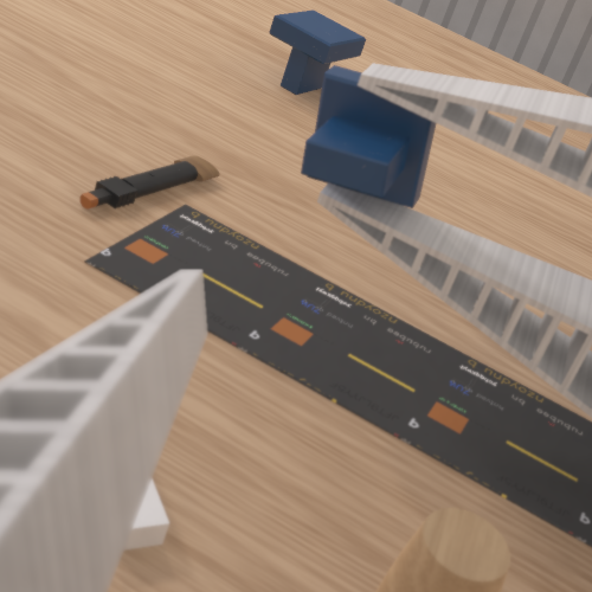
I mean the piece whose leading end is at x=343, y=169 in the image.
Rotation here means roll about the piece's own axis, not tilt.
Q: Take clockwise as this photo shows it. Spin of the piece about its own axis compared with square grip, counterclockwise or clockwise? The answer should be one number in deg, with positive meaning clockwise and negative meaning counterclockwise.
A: -9
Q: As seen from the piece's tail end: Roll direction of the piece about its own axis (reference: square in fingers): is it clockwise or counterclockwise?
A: clockwise
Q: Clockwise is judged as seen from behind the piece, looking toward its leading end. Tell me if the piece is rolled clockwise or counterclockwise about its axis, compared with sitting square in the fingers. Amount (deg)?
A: 9° clockwise
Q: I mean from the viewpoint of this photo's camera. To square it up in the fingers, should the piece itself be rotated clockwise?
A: yes
